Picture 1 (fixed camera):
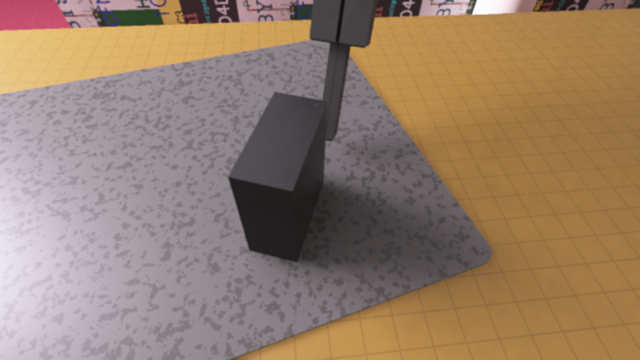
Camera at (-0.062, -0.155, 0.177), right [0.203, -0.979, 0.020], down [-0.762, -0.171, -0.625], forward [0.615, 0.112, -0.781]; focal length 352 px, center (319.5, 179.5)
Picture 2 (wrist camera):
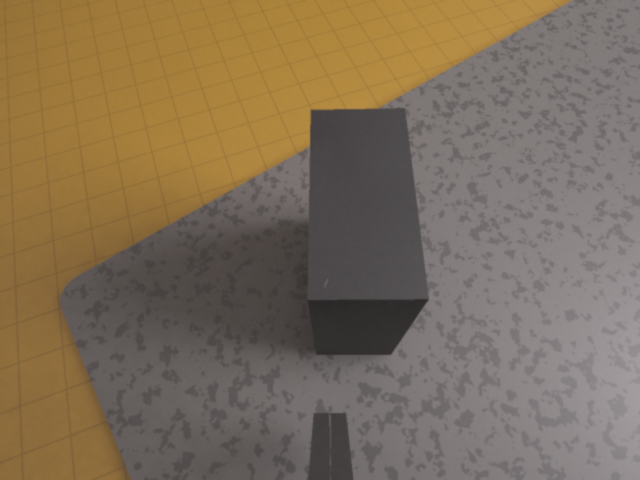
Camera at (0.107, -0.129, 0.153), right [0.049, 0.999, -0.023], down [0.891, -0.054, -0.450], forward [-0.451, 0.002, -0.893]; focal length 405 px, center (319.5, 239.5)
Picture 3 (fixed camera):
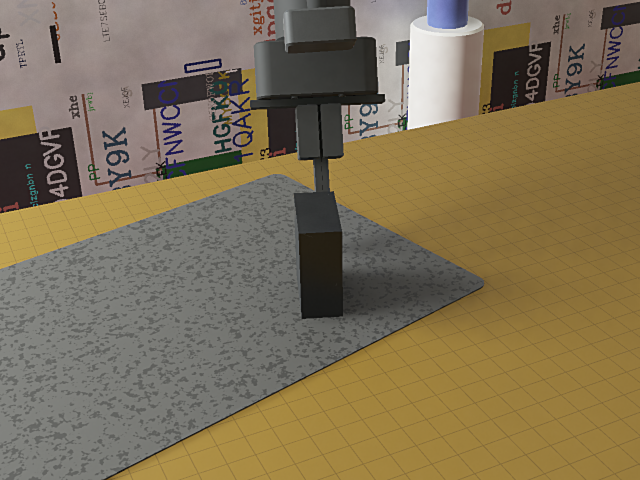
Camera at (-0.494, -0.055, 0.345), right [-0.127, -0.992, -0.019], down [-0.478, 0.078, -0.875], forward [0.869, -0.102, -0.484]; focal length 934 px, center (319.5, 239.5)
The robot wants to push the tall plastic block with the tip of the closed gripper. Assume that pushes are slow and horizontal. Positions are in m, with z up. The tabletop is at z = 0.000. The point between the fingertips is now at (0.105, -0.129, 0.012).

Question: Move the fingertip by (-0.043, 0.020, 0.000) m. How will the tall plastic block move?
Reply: It slides, and turns counterclockwise by about 10° (seen from above).

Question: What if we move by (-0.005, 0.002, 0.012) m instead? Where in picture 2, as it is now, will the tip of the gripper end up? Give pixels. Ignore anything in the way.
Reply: (335, 416)
